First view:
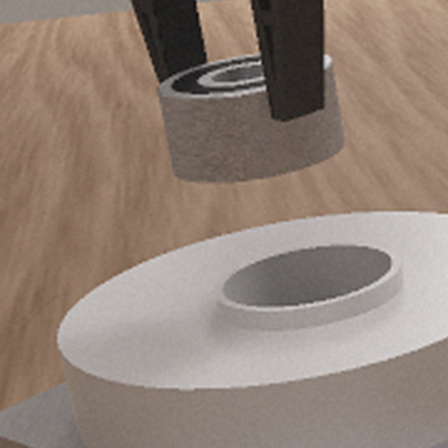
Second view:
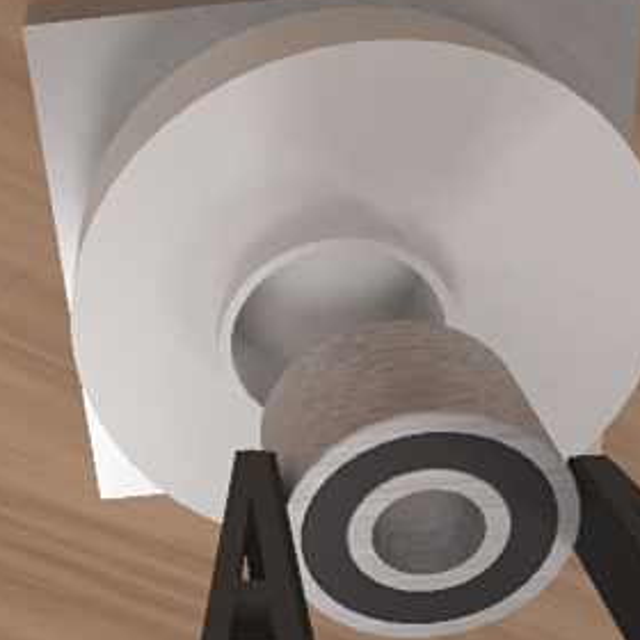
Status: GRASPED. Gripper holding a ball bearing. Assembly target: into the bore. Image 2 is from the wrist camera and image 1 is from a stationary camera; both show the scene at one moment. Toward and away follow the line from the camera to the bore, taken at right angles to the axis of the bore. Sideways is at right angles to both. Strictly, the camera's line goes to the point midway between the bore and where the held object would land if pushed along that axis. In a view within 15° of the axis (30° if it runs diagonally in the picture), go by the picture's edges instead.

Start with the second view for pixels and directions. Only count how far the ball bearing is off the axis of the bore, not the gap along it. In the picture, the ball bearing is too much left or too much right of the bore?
Too much right
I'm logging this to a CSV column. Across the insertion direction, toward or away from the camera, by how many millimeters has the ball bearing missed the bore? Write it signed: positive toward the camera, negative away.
5
